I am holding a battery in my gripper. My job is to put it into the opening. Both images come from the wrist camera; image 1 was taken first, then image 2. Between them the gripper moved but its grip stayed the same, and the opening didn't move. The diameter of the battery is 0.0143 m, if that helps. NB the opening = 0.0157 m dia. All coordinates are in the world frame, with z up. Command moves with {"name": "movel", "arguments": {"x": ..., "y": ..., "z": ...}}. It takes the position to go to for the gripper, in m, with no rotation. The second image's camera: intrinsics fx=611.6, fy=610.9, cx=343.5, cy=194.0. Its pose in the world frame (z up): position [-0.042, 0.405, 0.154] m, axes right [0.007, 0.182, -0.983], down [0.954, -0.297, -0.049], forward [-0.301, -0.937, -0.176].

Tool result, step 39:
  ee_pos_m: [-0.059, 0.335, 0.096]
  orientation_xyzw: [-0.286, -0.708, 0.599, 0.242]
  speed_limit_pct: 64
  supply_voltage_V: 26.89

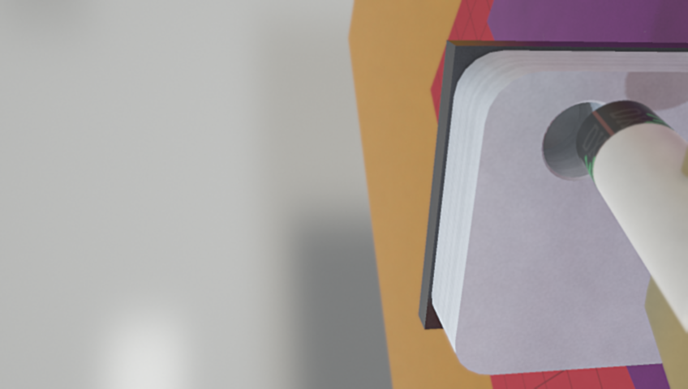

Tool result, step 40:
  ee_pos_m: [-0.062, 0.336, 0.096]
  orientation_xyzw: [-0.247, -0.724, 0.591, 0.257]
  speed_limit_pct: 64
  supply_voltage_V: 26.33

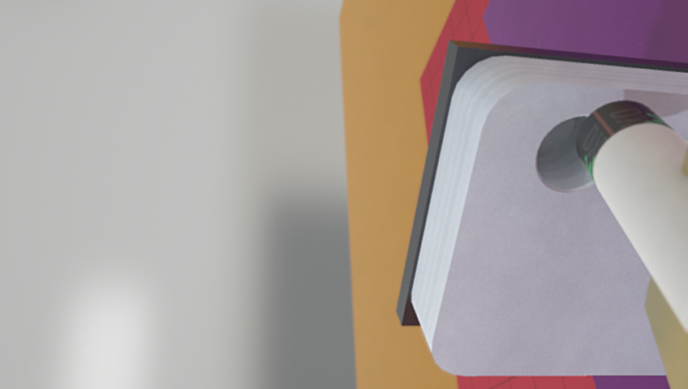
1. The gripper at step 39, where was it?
[-0.059, 0.335, 0.096]
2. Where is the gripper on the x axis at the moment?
-0.062
